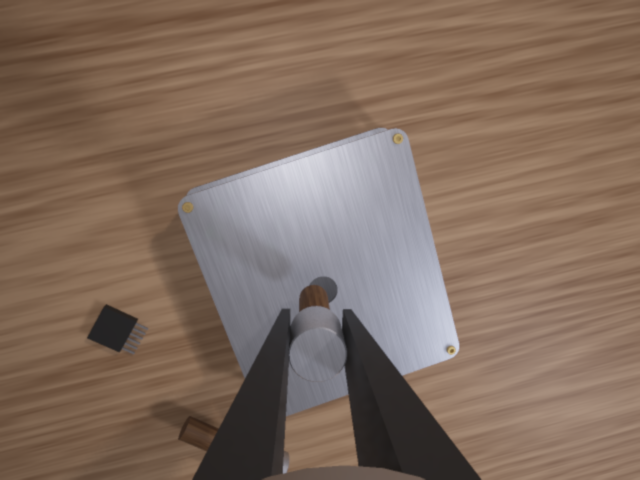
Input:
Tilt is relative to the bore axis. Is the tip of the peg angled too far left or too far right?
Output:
Too far right
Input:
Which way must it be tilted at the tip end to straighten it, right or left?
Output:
left
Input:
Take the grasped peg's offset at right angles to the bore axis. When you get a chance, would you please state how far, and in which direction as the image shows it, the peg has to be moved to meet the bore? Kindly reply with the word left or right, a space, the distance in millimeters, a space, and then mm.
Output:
right 6.0 mm
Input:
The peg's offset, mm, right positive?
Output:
-6.0 mm
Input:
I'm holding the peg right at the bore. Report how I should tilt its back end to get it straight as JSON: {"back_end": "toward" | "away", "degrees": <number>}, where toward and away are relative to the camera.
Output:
{"back_end": "away", "degrees": 6}
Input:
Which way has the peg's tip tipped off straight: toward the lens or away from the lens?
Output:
Away from the lens, by 6°.
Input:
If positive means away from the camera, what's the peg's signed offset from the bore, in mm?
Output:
-4.0 mm
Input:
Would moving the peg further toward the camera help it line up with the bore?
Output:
No
